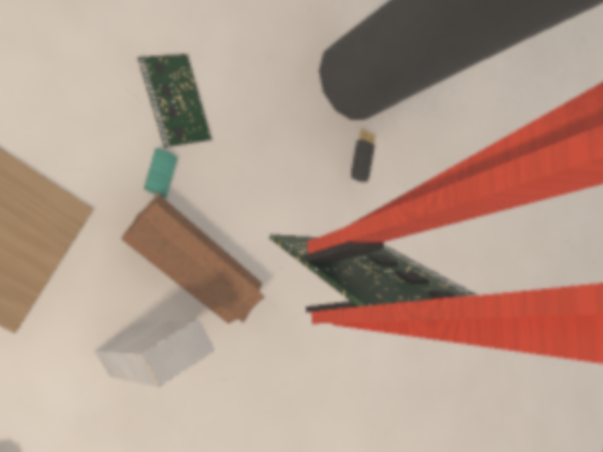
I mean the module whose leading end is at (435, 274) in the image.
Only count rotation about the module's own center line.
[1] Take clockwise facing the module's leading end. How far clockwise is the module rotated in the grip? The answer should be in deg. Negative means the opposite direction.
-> -25
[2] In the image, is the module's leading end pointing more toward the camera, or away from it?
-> Away
